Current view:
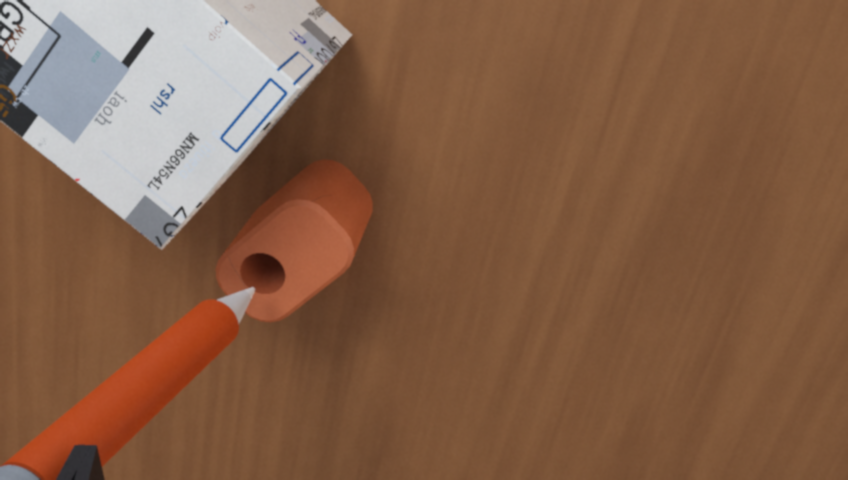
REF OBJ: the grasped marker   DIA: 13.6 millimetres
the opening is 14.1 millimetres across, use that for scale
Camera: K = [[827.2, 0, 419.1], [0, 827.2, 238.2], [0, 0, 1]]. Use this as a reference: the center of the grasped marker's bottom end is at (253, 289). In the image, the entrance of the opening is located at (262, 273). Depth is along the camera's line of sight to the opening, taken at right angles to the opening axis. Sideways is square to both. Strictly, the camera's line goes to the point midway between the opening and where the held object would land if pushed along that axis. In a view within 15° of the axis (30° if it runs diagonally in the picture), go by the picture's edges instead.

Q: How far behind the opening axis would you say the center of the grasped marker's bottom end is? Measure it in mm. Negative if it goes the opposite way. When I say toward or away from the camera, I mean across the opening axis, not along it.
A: 1
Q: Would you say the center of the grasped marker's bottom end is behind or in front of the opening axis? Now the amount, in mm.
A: behind, 1 mm
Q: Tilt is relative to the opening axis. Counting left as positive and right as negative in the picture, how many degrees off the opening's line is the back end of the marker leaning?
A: 10°
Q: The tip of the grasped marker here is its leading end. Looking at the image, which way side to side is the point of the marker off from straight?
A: Right
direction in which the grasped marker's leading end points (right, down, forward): [0.28, -0.35, 0.89]
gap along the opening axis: 9 mm
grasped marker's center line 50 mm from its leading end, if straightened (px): (193, 385)
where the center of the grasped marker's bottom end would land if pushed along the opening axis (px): (261, 275)
